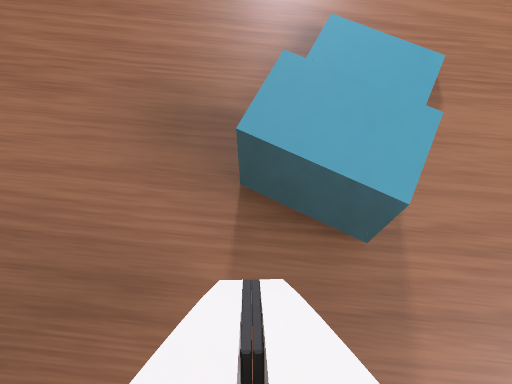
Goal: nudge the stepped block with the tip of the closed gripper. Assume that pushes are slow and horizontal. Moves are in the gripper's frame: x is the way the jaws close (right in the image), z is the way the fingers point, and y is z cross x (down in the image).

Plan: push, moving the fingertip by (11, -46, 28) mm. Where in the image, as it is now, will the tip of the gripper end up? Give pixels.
(281, 144)

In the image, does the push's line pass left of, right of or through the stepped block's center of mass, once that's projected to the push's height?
Left of it

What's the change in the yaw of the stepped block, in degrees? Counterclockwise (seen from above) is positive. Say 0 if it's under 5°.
-13

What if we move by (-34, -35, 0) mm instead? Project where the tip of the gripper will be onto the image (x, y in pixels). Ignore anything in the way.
(126, 190)

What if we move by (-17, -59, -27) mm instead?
(163, 91)
